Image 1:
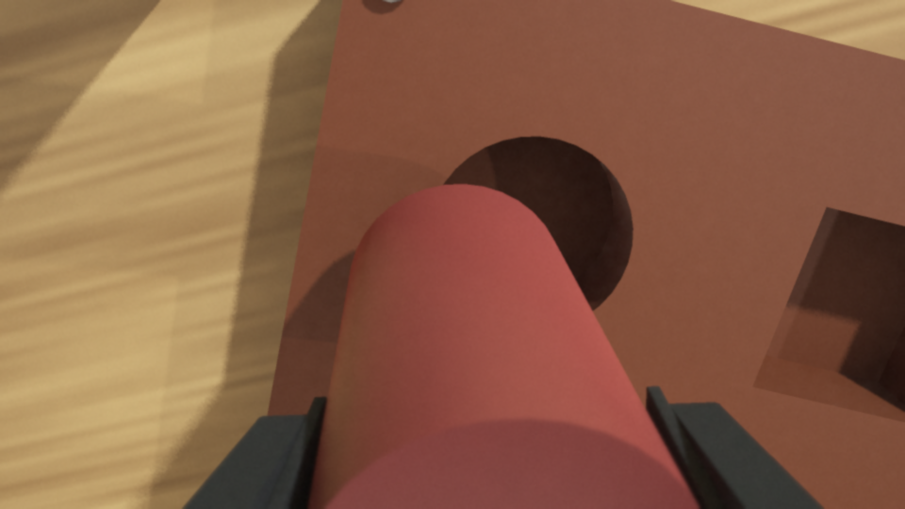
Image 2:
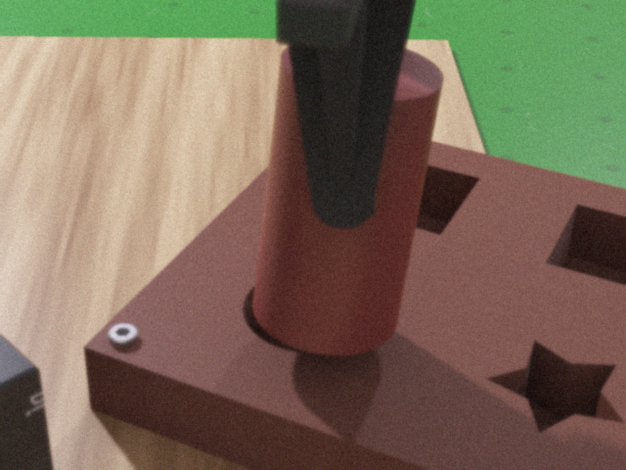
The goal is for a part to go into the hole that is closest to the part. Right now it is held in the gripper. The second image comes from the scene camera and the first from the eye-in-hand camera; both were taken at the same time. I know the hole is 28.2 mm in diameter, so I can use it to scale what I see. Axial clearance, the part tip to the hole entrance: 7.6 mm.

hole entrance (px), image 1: [529, 239]
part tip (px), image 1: [456, 287]
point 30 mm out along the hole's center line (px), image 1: [553, 323]
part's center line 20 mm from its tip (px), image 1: [469, 365]
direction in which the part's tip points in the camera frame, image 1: [-0.05, -0.38, 0.92]
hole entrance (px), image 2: [312, 308]
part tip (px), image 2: [325, 311]
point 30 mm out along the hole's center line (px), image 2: [316, 181]
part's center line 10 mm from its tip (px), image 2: [332, 267]
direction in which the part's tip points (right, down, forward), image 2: [-0.12, 0.86, 0.50]
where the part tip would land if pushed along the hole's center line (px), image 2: [323, 342]
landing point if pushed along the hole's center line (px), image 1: [457, 268]

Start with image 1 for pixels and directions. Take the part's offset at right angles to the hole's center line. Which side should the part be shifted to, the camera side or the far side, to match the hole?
The camera side, 3.2 mm.

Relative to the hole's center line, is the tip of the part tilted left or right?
left

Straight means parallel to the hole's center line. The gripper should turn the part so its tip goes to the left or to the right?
So the tip goes to the right.

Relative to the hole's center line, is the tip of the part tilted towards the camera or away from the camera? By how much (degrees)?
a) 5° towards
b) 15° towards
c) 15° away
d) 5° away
a

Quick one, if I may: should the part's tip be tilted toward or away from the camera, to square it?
Away

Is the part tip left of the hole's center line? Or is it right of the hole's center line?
left

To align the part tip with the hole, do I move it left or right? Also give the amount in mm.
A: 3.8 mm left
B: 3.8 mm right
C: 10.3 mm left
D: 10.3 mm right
D

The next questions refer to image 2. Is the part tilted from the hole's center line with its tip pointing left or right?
left

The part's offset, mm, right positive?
2.5 mm

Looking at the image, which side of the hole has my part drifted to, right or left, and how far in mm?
Right, 2.5 mm
